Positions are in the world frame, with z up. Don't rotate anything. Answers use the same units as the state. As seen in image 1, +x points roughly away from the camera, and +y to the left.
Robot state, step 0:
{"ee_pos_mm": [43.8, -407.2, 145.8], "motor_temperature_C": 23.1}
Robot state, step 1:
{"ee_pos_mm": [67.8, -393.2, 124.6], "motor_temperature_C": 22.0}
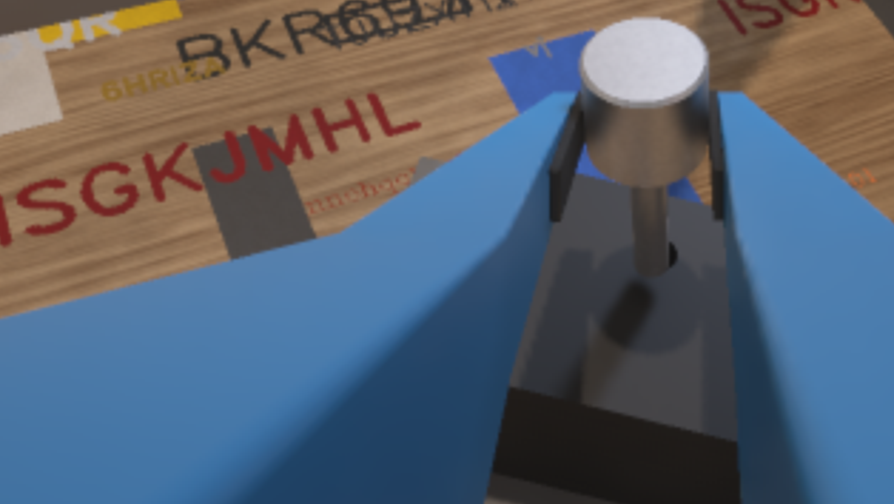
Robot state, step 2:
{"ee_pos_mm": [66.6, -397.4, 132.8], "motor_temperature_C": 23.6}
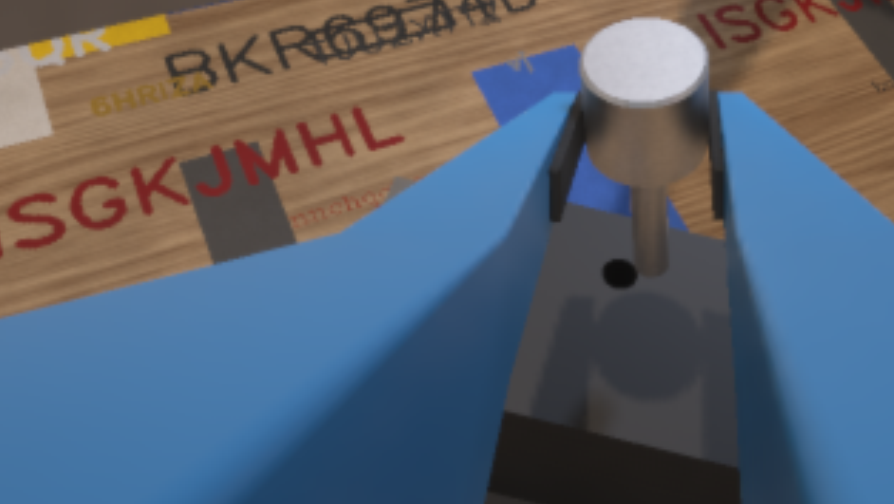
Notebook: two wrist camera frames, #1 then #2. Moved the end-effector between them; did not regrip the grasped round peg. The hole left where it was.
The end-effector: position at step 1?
[67.8, -393.2, 124.6]

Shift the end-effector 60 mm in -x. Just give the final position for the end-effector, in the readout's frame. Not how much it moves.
[6.6, -397.4, 132.8]
